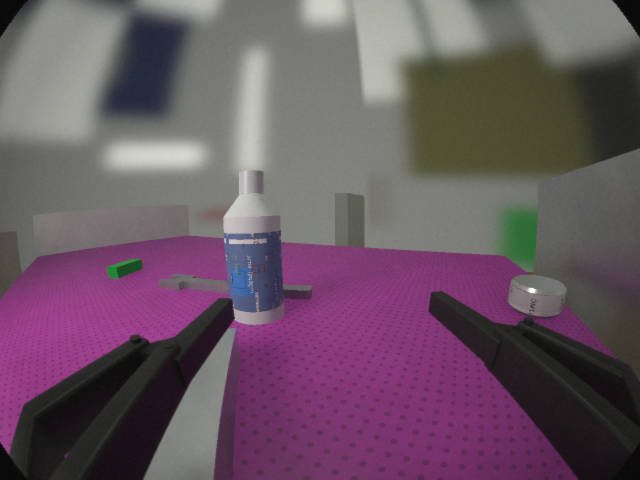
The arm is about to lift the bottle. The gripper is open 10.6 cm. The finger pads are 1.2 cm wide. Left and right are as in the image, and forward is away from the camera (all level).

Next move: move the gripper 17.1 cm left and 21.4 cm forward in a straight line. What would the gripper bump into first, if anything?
The bottle
